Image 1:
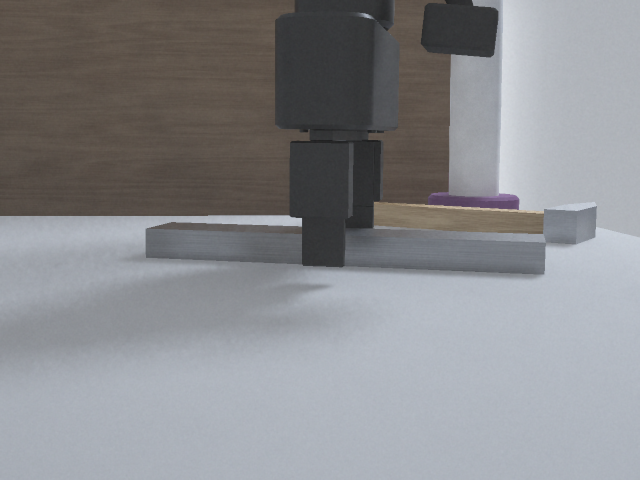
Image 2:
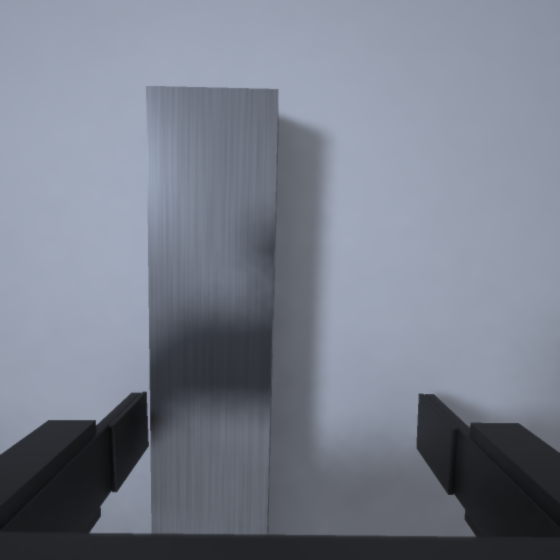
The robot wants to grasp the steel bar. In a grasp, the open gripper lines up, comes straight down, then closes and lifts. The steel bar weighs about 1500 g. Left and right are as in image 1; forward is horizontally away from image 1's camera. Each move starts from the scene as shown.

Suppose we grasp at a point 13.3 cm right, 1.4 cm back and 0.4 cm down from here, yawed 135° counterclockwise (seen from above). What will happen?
A finger catches its edge, and pushes it aside.

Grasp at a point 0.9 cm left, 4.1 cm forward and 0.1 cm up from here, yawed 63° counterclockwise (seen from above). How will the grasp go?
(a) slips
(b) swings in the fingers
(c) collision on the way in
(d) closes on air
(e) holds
c

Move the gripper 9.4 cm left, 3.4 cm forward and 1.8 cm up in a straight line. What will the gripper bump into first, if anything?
Nothing

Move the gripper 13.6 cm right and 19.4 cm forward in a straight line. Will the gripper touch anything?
Yes.

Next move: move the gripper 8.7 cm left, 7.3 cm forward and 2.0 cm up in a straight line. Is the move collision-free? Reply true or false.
true
